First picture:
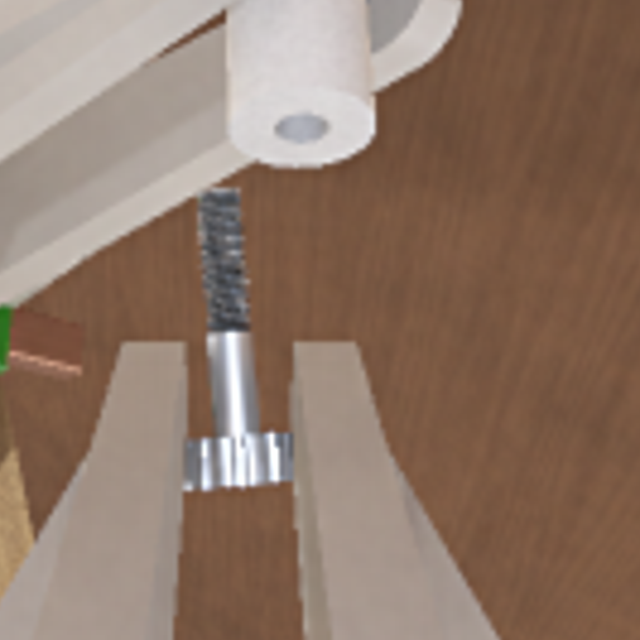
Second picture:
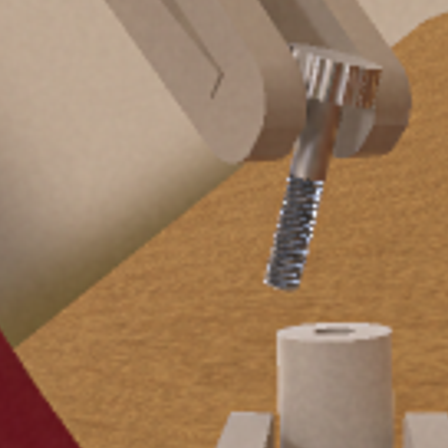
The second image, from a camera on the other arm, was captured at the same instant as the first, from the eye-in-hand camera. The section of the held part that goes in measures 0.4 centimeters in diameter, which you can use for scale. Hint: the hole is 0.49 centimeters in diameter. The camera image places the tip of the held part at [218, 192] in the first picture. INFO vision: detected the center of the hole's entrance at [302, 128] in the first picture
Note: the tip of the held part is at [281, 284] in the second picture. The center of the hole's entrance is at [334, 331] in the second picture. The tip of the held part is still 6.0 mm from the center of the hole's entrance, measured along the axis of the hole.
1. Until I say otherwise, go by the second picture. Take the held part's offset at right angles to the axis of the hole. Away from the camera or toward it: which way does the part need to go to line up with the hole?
away
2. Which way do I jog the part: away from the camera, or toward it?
away
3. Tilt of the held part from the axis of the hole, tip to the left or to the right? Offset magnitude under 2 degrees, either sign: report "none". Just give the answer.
left
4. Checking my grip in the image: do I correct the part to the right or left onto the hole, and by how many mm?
Right, 5.6 mm
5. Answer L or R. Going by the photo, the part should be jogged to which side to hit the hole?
R
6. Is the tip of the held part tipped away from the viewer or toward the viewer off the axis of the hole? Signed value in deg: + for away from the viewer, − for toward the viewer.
13.3
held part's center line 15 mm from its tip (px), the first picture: [232, 366]
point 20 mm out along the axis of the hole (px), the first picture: [312, 336]
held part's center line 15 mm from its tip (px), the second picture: [313, 150]
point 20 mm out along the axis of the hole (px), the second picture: [329, 153]
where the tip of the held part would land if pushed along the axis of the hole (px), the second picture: [283, 340]
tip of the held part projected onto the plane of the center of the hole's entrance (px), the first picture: [217, 132]
